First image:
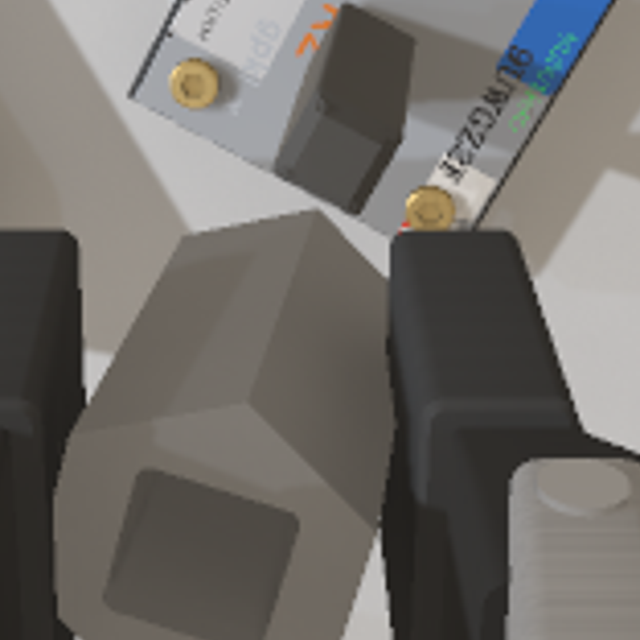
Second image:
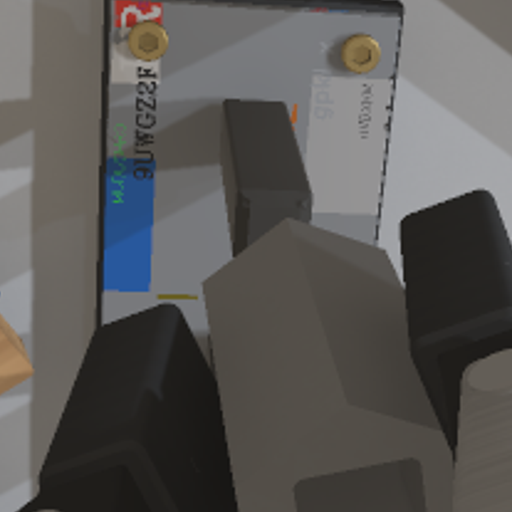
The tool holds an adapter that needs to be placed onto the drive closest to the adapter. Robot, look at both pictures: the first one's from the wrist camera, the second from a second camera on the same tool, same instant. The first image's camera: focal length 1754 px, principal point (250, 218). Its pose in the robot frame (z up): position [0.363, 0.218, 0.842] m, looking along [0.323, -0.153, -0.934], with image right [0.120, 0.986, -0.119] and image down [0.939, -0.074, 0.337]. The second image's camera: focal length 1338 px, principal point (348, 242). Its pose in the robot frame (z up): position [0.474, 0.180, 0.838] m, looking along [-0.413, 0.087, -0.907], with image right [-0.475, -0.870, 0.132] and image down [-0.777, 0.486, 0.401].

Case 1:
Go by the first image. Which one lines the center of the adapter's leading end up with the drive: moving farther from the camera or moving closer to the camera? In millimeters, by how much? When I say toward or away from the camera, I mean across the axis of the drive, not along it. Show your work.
The first image: leading end at (280, 332), drive at (336, 158)
The second image: leading end at (300, 311), drive at (273, 230)
Let g be the gap along the axis, d the offset away from the first image's camera, and s the offset to the right in the first image
s ≈ -1.0 mm
In the first image it looks 14.0 mm out along the axis: 0.31 g + 0.95 d + 0.01 s = 14.0
In the second image it looks 8.6 mm out along the axis: 0.4 g - 0.92 d = 8.6
Solving: g = 31.7 mm, d = 4.4 mm
Final answer: closer, 4.4 mm

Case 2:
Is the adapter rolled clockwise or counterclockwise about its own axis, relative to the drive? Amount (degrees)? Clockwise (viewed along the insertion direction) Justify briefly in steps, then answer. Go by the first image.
Across its leading end, its midline runs from (166, 296) to (395, 368)
Matched to the drive, that would run from (175, 274) to (385, 389)
So it's rolled about 12° counterclockwise
Final answer: counterclockwise, 12°

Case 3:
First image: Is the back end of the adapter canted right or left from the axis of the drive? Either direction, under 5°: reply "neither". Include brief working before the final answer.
Leading end at (280, 332)
30 mm back along its center line: (215, 517)
If it were straight, that would be at (230, 527)
The difference has a component of 16.6 px left
At about 16.33 px/mm, that's 16.6 / 16.33 = 1.0 mm
Its back end leans asin(1.0 / 30) = 2° that way, so its leading end points right
Final answer: neither
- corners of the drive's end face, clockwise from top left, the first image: (319, 102), (393, 143), (353, 212), (279, 173)
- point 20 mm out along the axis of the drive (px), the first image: (318, 232)
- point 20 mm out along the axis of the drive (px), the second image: (288, 302)
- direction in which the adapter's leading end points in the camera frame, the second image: [-0.17, -0.41, 0.90]
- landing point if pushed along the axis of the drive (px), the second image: (275, 196)
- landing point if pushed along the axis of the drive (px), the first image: (315, 198)

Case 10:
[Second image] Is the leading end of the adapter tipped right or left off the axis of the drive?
left
